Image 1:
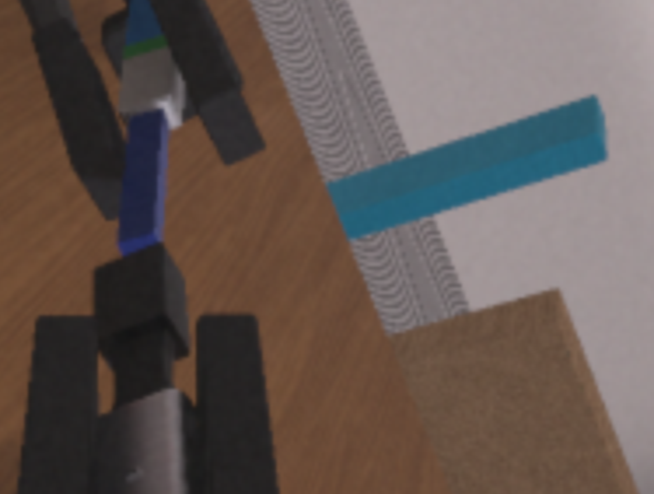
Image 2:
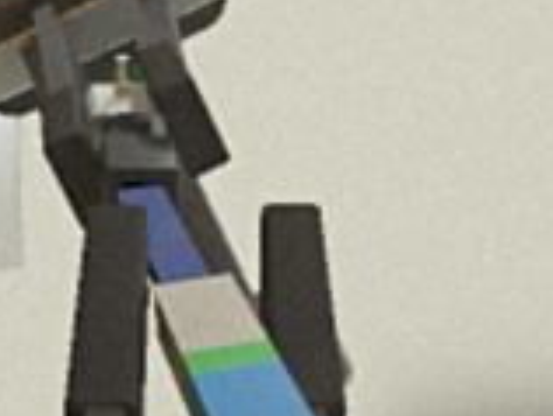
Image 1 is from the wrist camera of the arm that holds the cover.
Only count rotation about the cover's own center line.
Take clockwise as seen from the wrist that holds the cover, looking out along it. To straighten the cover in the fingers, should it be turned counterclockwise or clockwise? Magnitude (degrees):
25.6° clockwise
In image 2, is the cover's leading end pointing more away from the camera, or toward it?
Toward
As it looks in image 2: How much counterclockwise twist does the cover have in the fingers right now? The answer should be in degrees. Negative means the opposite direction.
-25.6
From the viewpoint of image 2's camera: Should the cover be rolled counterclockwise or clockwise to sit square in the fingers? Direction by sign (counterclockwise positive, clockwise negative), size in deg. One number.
25.6
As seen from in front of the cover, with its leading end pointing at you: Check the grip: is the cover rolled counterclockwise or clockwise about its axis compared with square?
Clockwise
